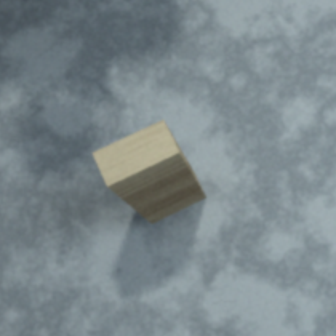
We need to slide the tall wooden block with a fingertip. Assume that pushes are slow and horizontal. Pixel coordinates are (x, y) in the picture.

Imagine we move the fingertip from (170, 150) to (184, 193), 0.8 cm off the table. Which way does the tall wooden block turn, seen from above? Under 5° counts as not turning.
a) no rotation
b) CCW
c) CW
c

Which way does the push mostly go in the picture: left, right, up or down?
down
